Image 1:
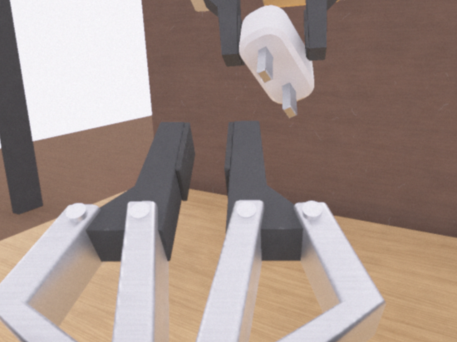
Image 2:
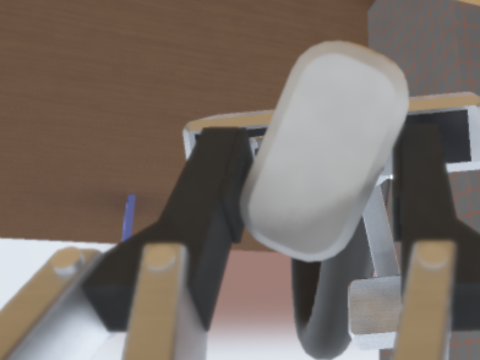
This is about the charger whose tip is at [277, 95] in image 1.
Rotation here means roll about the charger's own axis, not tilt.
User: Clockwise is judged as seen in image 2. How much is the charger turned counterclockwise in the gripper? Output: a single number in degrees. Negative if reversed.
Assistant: -25

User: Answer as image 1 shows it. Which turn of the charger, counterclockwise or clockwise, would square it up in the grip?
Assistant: Clockwise

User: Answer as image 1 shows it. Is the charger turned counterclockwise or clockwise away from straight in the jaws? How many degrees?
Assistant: Counterclockwise, 25 deg
